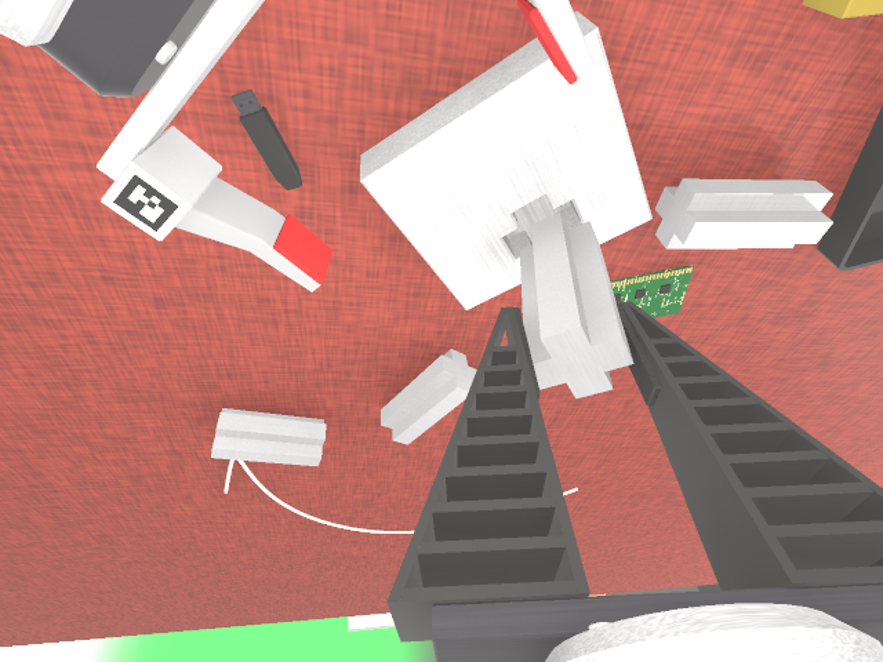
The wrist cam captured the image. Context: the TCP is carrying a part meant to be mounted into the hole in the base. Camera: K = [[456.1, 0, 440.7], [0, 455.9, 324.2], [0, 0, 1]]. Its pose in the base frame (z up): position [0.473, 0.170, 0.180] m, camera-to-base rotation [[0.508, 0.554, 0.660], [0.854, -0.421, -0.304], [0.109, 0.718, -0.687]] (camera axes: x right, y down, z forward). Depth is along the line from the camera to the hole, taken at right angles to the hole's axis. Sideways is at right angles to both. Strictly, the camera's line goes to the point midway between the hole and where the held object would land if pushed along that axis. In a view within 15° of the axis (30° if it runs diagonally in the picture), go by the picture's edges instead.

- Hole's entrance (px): x=542, y=232
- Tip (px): x=559, y=247
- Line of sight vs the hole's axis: 39 deg
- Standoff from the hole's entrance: 13.3 mm
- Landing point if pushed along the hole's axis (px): x=550, y=228
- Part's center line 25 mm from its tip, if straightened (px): x=578, y=288
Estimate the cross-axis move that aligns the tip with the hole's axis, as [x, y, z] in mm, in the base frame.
[0.1, -3.4, 0.0]
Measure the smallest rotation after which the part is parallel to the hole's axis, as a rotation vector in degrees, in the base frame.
[-8, 10, 0]
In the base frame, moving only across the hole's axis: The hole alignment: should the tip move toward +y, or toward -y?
-y
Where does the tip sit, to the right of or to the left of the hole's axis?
Right
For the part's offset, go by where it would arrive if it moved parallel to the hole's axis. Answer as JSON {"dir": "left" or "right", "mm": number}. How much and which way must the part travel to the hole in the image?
{"dir": "left", "mm": 3.4}
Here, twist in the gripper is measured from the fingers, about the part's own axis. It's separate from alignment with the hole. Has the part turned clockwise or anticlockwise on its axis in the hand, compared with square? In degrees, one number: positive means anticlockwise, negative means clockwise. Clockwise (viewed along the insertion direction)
28
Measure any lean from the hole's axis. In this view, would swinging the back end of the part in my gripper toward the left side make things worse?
Yes
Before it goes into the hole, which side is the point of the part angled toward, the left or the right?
It's angled toward the right.
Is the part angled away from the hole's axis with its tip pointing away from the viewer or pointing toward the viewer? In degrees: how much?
10 deg away
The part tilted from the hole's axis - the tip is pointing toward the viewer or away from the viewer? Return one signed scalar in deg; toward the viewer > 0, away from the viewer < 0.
-10
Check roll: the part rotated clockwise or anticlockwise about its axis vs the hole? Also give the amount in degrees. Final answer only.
0 deg
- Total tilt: 13 deg
